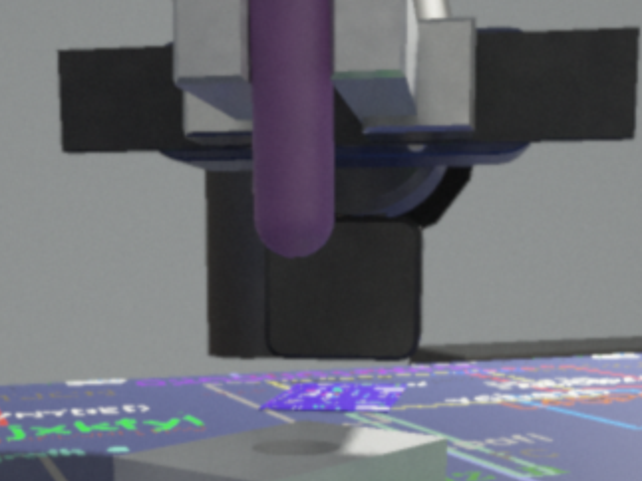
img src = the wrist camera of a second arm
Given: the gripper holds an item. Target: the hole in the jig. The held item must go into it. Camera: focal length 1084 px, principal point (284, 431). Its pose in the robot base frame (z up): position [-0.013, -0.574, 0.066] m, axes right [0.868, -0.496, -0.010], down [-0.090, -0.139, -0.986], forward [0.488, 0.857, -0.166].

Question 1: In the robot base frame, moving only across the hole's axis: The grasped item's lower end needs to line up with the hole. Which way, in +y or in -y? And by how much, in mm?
+y, 0.2 mm

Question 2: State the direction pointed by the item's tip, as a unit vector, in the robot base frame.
[0.00, -0.02, -1.00]
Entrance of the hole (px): (295, 447)
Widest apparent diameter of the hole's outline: 88 px
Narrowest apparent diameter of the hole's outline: 16 px
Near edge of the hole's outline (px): (295, 455)
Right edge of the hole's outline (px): (340, 447)
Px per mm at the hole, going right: 6.0
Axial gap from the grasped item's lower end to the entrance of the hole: 31.3 mm
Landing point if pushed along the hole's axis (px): (296, 447)
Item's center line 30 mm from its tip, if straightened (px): (293, 63)
